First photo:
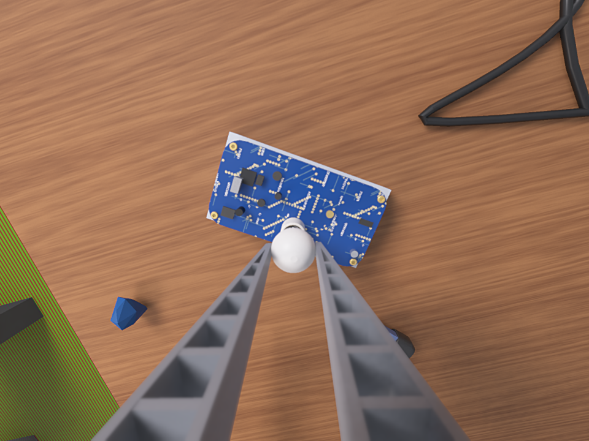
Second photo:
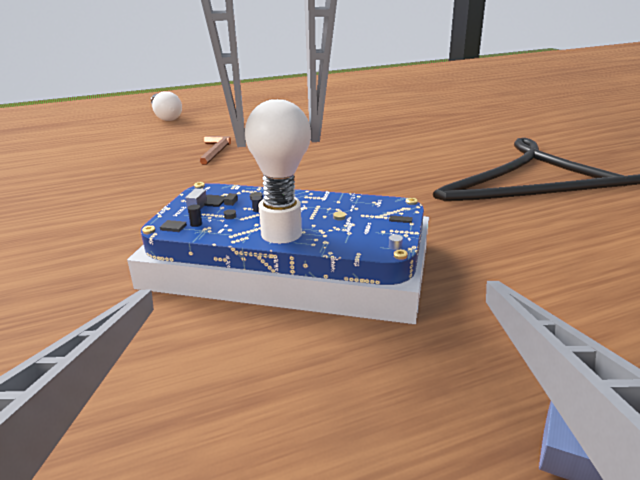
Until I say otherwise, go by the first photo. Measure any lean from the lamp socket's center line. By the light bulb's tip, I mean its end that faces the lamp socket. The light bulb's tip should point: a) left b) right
b
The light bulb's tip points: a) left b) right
a
